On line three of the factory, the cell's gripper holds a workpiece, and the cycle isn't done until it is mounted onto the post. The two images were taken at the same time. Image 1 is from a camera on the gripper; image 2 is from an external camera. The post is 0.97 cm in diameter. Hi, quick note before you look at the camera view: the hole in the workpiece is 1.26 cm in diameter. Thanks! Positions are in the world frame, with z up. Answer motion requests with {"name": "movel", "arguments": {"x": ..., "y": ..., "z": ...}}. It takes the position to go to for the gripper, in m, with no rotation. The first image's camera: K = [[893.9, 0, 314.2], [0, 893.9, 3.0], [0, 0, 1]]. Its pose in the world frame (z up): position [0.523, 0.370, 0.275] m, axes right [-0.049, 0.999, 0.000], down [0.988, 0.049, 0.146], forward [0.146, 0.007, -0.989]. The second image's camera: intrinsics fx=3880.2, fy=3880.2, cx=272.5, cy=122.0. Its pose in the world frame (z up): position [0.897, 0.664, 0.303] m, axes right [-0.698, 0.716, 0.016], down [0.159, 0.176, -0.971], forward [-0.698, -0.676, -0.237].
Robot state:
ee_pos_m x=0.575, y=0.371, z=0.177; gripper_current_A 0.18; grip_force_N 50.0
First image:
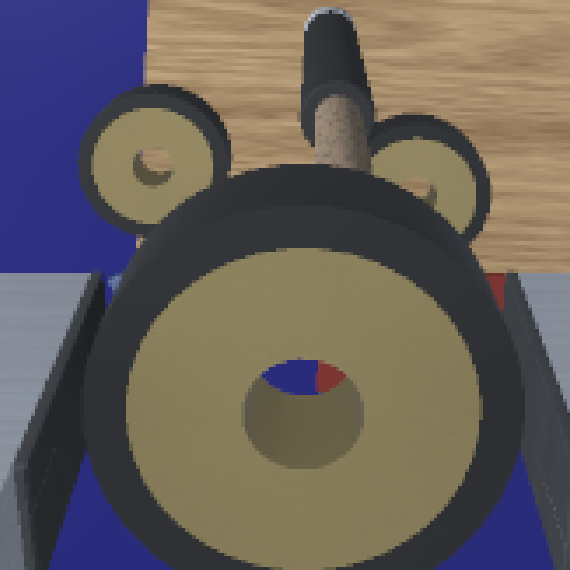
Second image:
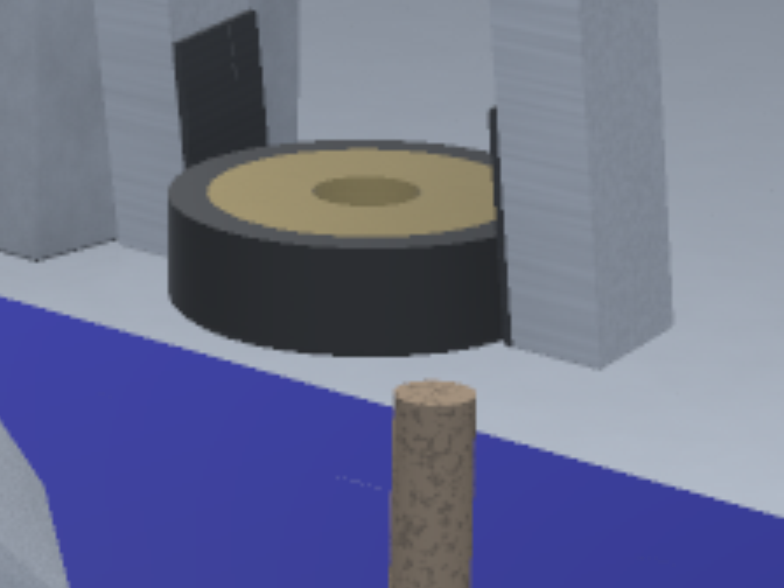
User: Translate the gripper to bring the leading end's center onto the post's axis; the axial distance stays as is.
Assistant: {"name": "movel", "arguments": {"x": 0.569, "y": 0.377, "z": 0.177}}

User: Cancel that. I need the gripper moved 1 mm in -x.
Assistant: {"name": "movel", "arguments": {"x": 0.574, "y": 0.371, "z": 0.177}}
